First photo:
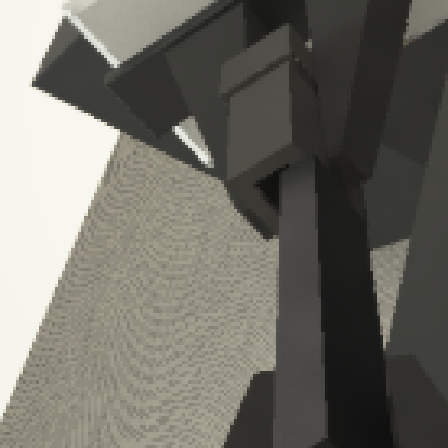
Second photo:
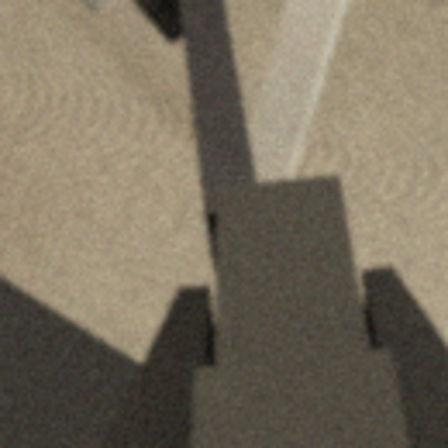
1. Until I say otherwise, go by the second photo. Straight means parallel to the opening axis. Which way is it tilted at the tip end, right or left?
right
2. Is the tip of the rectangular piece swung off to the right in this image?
Yes.
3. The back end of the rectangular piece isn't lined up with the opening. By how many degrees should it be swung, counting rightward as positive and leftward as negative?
+5°
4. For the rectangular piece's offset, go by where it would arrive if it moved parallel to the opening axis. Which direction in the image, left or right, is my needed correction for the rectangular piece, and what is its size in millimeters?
Right, 4.8 mm
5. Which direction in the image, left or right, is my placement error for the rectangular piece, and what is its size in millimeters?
Left, 4.8 mm
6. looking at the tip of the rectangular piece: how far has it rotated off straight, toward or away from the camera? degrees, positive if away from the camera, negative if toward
+9°
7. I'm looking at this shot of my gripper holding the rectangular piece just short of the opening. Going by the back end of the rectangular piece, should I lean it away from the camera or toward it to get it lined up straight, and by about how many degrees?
Away from the camera, 9°
